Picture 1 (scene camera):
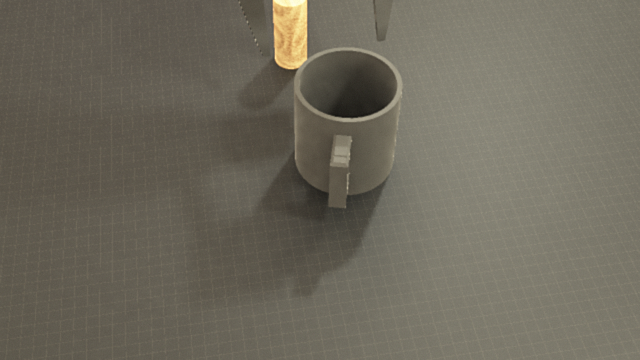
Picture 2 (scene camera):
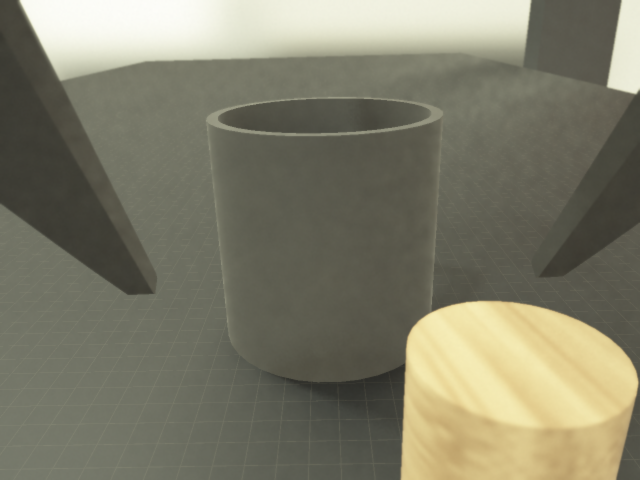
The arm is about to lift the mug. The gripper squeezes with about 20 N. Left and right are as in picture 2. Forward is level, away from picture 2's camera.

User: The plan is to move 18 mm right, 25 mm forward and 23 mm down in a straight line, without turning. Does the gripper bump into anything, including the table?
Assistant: No.
